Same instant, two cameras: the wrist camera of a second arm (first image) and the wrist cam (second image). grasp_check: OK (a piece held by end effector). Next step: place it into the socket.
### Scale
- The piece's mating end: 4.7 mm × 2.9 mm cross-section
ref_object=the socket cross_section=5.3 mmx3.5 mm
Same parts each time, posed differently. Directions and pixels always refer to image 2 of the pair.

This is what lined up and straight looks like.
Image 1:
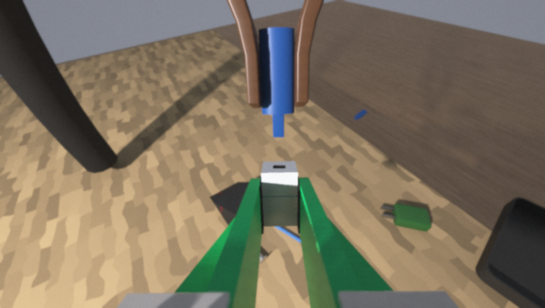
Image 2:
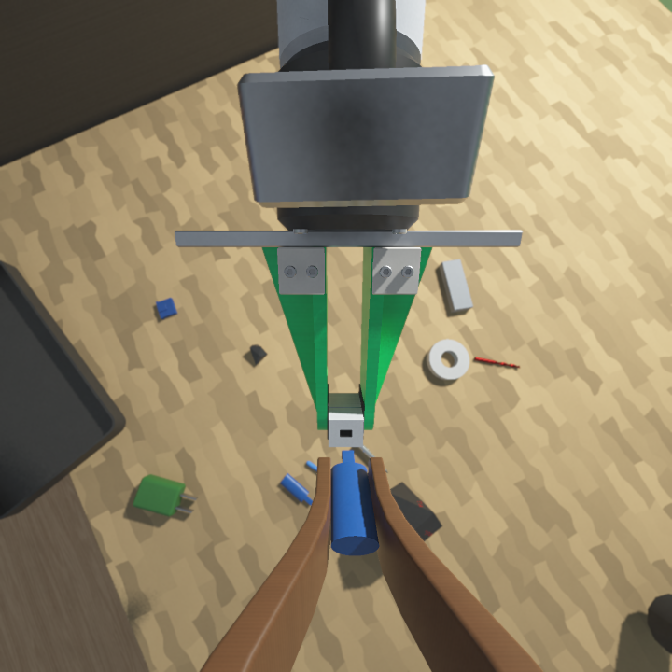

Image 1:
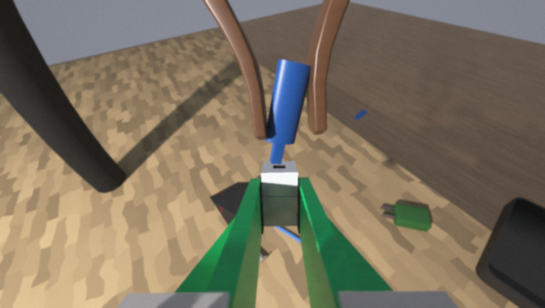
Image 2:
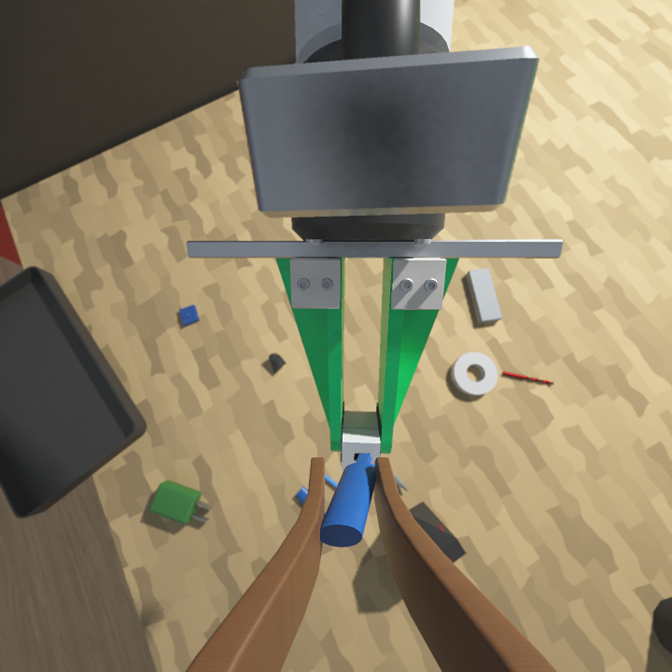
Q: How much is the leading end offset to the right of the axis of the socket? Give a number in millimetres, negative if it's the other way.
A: 1.8
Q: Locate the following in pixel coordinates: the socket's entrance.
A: (360, 457)
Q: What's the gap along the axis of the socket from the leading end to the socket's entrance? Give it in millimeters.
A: 3.0 mm

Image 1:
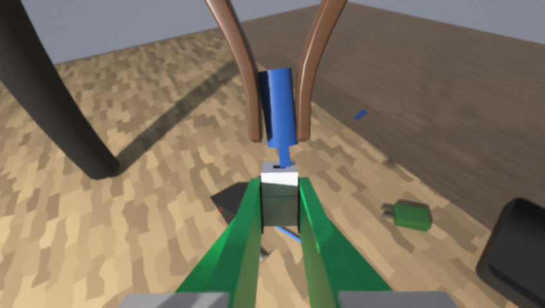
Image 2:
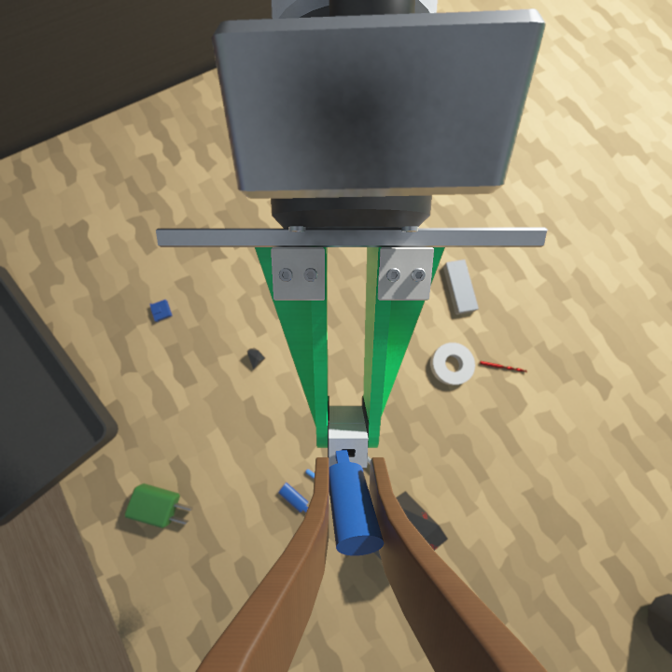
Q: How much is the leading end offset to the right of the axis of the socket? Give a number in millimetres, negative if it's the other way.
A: -2.8
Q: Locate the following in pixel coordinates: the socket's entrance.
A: (348, 453)
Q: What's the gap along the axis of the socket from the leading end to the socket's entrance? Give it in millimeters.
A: 0.4 mm

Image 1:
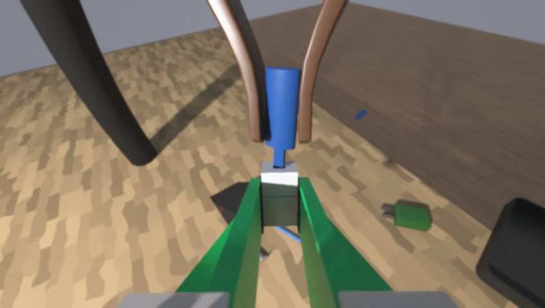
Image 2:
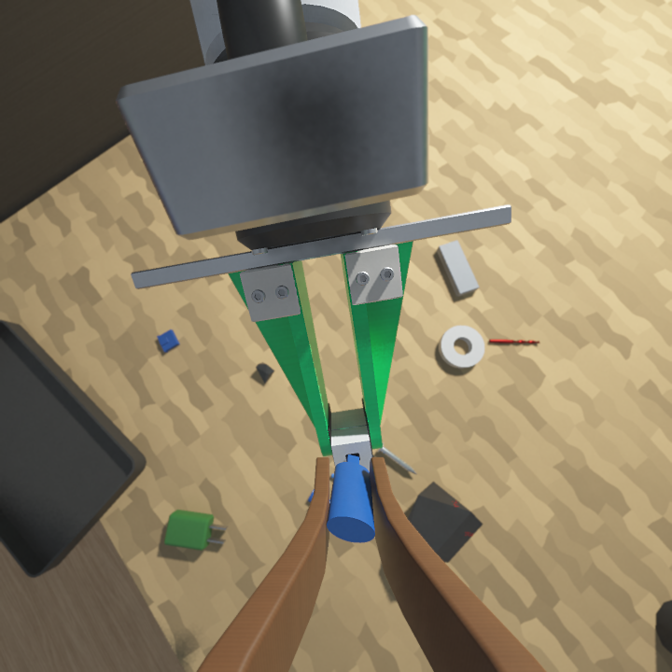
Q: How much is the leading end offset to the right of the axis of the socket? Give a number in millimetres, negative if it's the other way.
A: 0.0
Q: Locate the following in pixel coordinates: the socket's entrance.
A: (352, 457)
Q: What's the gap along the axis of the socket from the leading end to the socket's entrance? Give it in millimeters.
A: 1.0 mm

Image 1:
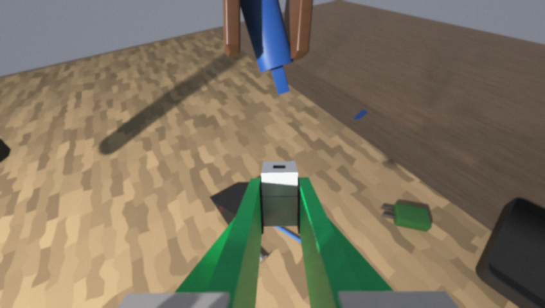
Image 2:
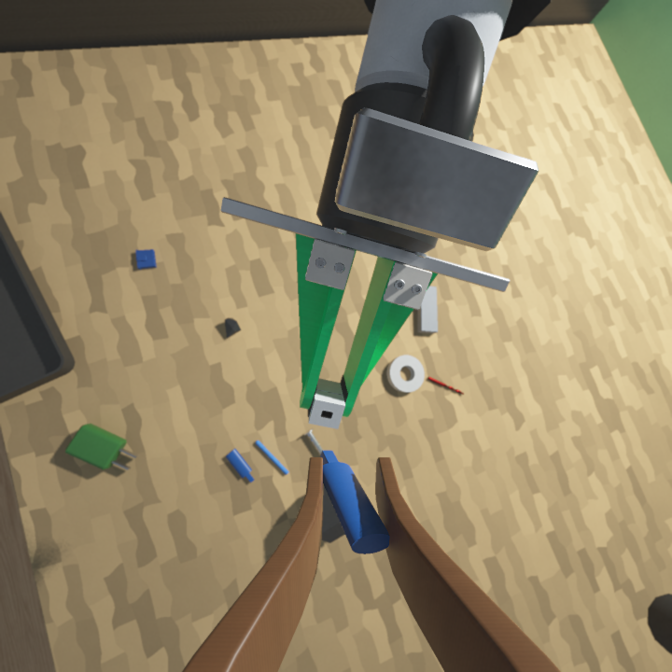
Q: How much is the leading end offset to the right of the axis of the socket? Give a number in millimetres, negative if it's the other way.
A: -1.9
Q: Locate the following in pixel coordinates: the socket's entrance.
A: (326, 414)
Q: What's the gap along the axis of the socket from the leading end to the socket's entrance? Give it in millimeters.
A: 31.8 mm
